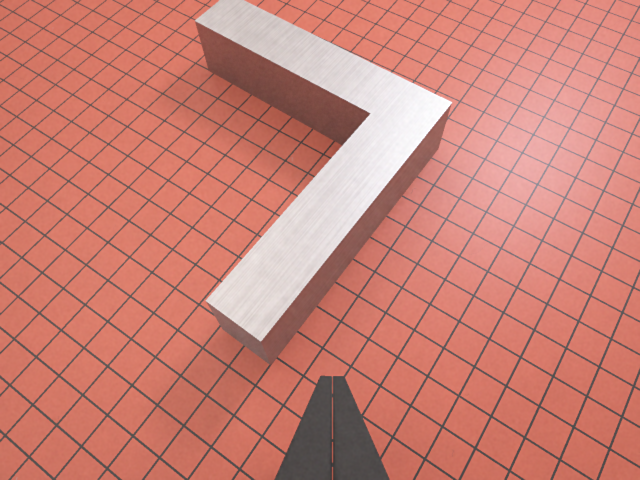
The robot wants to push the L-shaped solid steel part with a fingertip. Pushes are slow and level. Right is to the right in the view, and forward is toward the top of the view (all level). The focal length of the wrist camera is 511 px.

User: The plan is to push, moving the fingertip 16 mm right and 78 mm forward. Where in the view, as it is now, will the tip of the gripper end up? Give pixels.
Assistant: (369, 193)

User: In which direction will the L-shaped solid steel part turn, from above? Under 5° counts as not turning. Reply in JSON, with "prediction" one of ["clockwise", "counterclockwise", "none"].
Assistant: {"prediction": "none"}
